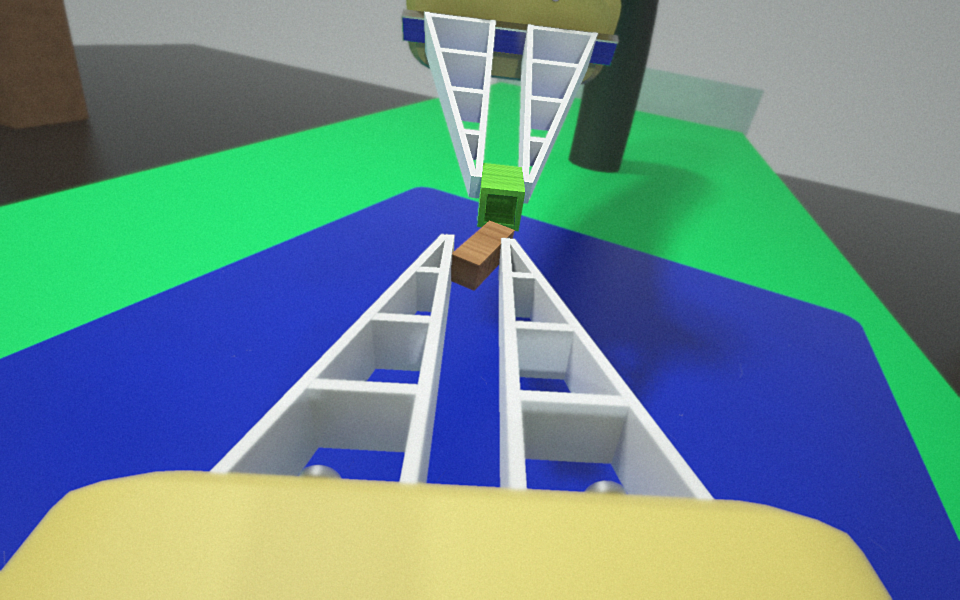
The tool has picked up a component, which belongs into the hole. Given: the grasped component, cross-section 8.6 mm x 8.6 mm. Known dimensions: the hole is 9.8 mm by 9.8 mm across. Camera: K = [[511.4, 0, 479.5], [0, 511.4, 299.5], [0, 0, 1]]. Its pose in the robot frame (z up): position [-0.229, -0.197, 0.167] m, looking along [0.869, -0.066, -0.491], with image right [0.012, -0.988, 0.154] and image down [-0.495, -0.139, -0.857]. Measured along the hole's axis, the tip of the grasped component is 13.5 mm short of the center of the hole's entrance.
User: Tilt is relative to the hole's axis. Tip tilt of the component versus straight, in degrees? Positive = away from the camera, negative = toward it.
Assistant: +3°
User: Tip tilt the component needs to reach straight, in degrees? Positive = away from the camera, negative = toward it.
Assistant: -3°
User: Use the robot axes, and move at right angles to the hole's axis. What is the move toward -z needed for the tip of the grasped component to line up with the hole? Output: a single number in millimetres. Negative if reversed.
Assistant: -3.2
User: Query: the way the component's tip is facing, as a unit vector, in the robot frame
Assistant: [0.91, -0.41, 0.10]
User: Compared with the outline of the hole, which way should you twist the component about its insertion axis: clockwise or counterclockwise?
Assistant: Twist it counterclockwise.
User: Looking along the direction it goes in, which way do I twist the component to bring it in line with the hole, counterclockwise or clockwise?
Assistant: Twist it 4° counterclockwise.
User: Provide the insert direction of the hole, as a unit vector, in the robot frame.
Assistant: [1.00, 0.00, 0.08]
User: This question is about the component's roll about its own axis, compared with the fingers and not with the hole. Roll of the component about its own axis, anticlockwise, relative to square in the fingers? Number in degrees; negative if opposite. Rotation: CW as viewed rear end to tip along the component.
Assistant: -7
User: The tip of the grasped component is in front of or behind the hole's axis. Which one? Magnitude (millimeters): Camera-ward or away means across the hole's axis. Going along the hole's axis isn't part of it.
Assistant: 3.1 mm behind
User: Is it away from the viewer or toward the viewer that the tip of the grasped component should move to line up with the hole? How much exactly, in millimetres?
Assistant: 3.1 mm toward
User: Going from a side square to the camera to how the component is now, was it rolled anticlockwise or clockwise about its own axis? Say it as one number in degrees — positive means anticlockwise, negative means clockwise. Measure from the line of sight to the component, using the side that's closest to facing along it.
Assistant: 30
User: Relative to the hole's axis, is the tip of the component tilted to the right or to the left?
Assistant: right
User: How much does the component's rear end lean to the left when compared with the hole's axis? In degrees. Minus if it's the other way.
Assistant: 24
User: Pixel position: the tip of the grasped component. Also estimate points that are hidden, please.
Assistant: (499, 237)
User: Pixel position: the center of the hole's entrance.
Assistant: (500, 209)
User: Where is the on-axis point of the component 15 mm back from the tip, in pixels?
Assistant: (478, 257)
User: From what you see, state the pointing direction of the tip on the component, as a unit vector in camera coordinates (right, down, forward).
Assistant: [0.43, -0.48, 0.77]
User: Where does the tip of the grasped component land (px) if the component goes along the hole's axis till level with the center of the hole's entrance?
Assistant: (499, 218)
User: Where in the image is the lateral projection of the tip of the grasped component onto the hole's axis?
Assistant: (501, 228)
